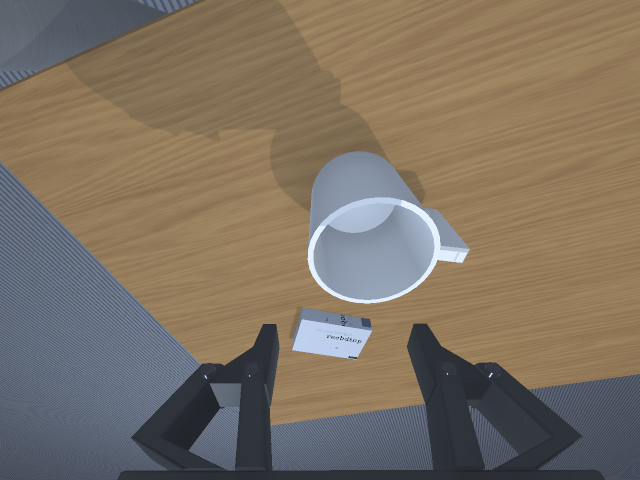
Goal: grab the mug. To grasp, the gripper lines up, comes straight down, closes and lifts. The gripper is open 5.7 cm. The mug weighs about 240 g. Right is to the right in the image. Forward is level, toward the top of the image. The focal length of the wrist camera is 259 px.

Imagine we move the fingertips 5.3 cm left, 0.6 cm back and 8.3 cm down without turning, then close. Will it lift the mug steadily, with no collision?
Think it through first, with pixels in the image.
Open fingertips: (220, 240) and (300, 240)
Their height above the table: 6.9 cm
Way in: a finger hits the mug at (308, 251).
Answer: No

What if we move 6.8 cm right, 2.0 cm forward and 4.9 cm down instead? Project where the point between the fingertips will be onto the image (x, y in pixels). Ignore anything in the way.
(464, 235)

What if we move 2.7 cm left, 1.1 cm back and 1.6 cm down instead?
(287, 322)
